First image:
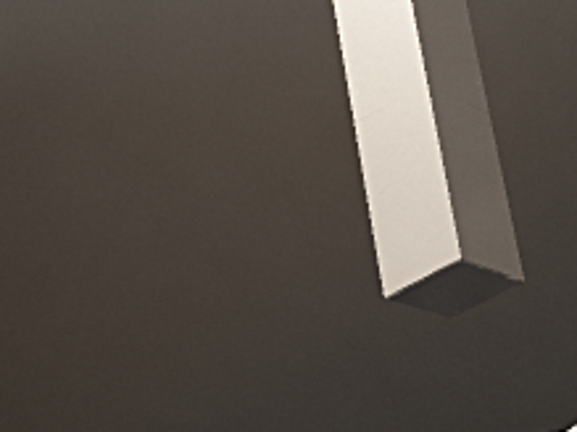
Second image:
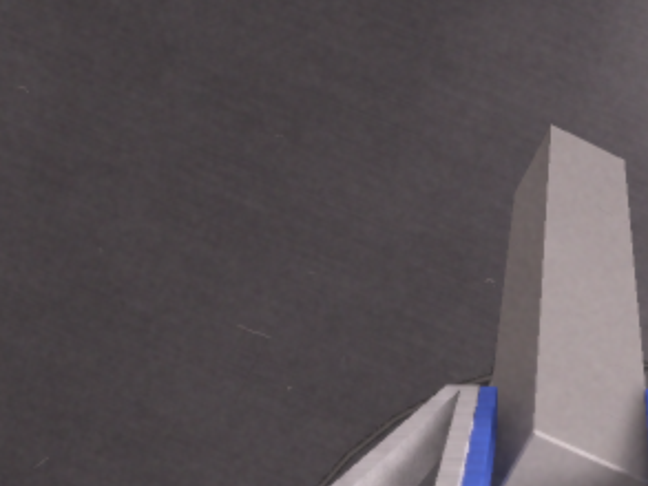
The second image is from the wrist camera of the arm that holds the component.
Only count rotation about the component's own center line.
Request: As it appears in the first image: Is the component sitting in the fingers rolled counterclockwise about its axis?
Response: Yes
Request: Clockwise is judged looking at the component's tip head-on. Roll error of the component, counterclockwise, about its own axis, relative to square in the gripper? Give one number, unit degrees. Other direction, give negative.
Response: 27
